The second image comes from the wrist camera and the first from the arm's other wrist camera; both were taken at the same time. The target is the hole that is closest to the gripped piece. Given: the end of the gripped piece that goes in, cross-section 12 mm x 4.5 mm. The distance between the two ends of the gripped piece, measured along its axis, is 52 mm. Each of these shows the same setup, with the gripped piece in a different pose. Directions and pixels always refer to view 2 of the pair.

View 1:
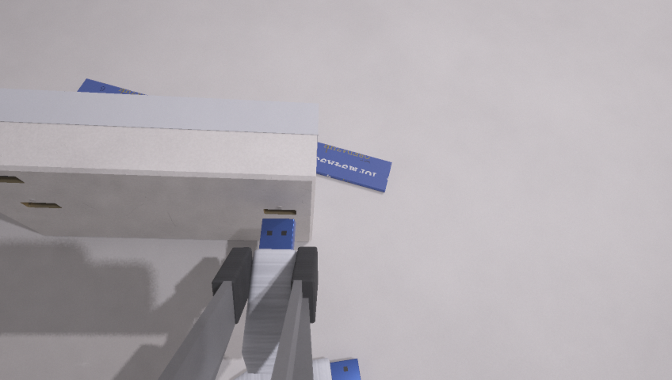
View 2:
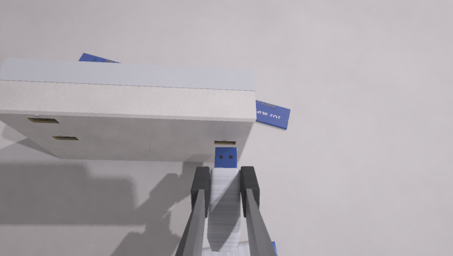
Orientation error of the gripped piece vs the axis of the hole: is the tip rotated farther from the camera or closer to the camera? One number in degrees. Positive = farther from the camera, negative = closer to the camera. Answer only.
0
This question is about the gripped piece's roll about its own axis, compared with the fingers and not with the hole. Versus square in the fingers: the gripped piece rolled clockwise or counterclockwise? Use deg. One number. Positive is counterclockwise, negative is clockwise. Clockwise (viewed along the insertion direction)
3
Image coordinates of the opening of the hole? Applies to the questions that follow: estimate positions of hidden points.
(224, 142)
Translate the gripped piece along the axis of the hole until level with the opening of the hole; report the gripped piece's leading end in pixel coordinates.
(226, 139)

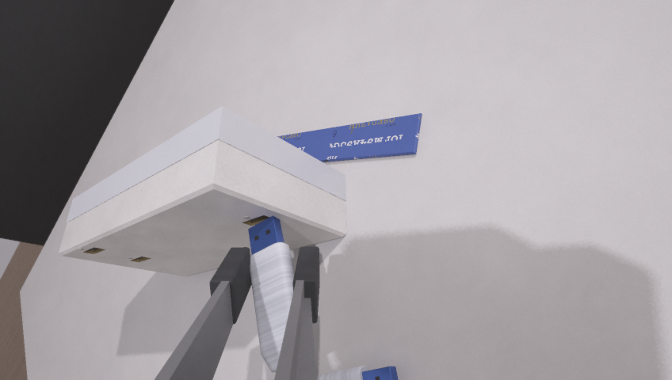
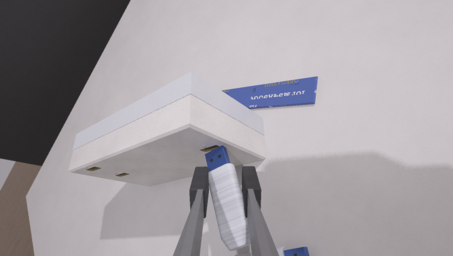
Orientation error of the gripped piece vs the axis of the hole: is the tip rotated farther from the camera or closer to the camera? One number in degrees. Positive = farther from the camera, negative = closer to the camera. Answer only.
11
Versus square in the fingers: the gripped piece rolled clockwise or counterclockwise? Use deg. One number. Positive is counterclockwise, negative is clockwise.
29
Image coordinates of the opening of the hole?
(210, 148)
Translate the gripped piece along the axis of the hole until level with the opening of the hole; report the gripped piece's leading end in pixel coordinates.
(215, 147)

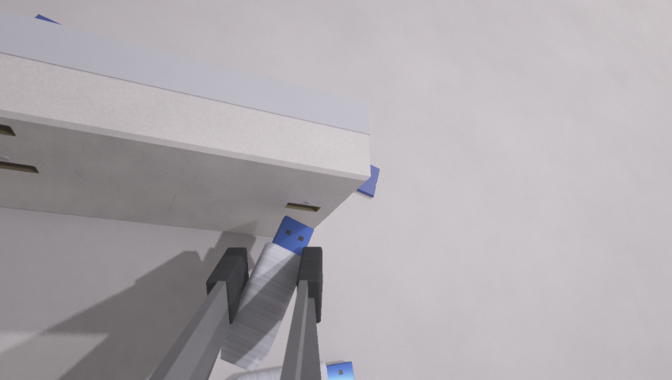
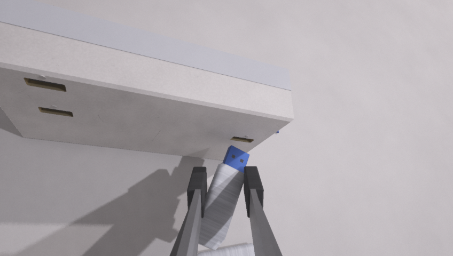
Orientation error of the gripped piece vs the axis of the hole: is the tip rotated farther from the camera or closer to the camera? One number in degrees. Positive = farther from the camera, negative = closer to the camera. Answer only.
7
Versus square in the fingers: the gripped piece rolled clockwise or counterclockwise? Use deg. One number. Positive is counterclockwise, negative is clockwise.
-24
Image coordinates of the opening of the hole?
(242, 139)
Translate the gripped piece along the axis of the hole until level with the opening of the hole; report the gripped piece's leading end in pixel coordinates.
(238, 142)

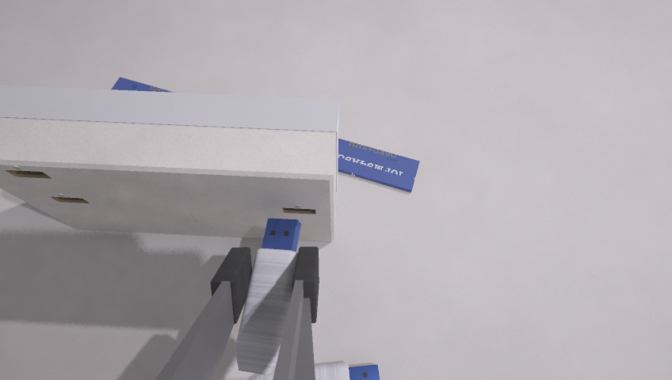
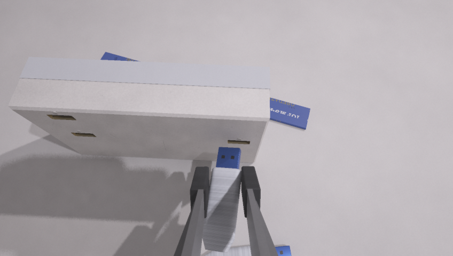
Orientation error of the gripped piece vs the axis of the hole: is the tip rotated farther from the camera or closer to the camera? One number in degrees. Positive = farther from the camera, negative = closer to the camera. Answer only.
-1
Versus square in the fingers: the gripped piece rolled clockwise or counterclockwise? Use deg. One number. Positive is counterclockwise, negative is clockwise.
13
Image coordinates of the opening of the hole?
(238, 142)
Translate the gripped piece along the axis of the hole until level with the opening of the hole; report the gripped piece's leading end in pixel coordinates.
(230, 140)
